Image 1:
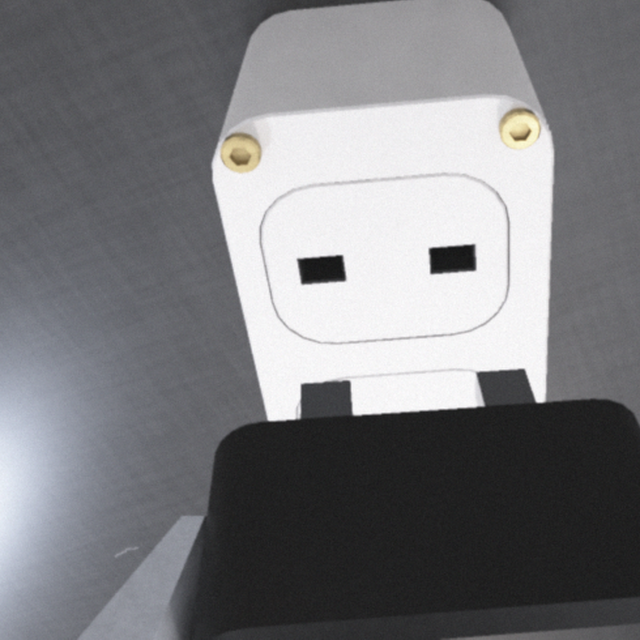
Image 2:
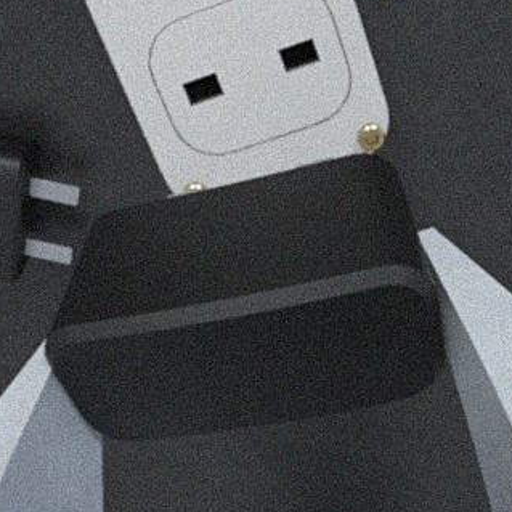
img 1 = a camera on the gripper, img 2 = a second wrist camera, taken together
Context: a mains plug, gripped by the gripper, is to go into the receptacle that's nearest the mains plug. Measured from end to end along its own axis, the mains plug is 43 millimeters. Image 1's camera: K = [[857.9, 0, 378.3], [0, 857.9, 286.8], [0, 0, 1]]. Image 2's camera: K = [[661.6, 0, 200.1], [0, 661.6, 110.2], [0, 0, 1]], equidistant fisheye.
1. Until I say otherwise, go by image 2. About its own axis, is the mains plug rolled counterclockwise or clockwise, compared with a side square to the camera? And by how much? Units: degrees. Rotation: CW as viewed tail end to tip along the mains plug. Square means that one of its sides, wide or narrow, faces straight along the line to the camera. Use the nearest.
18 degrees counterclockwise

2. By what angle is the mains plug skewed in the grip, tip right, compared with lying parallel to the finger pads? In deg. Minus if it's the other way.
4

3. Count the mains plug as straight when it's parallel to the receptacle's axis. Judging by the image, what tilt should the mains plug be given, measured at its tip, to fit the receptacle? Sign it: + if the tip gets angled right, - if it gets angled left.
-3°

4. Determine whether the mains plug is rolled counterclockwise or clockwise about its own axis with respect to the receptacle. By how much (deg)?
4 degrees clockwise

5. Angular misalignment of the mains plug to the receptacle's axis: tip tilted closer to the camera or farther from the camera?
closer

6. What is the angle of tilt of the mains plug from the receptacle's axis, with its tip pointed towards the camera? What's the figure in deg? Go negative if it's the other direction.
4

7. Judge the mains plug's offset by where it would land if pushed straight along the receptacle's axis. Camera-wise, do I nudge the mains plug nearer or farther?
nearer

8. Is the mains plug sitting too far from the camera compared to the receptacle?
Yes
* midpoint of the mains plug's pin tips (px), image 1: (413, 385)
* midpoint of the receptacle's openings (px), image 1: (387, 264)
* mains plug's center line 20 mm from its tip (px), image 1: (432, 504)
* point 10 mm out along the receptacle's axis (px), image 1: (388, 300)
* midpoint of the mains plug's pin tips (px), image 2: (252, 185)
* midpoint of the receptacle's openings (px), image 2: (250, 72)
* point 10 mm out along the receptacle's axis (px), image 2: (252, 87)
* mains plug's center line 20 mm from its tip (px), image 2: (249, 258)
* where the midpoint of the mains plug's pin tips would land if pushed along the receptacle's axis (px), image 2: (248, 106)
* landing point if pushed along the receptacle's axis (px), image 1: (402, 227)
